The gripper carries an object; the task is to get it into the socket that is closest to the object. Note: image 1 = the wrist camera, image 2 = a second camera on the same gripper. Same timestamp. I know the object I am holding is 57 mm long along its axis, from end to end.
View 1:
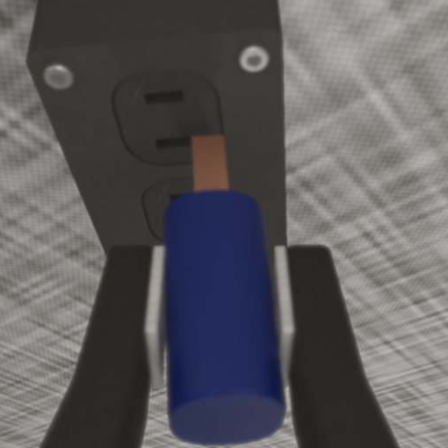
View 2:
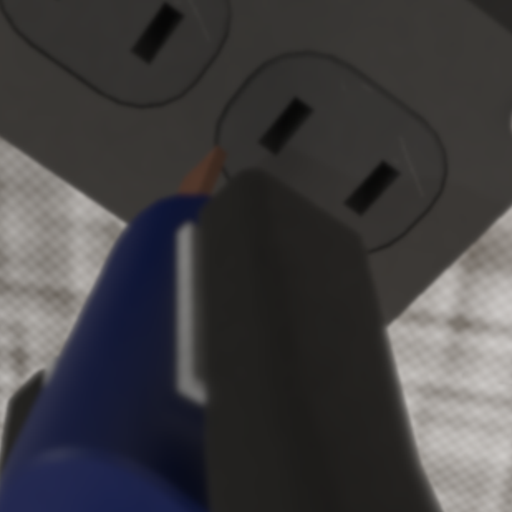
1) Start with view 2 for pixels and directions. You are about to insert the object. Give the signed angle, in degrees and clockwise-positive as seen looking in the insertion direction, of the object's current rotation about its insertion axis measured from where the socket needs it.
+5.6°
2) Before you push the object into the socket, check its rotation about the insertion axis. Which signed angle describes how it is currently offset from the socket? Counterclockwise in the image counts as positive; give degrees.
-5.6°
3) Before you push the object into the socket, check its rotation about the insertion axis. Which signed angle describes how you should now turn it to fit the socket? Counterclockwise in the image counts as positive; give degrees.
+5.6°
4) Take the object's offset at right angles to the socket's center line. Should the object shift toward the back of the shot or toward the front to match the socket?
Toward the front
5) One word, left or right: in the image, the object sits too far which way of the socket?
left
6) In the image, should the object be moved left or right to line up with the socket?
Right
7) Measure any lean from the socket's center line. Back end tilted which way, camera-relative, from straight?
Away from the camera.
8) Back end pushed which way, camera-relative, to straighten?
Toward the camera.
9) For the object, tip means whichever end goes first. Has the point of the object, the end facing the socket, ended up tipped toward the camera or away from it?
Toward the camera
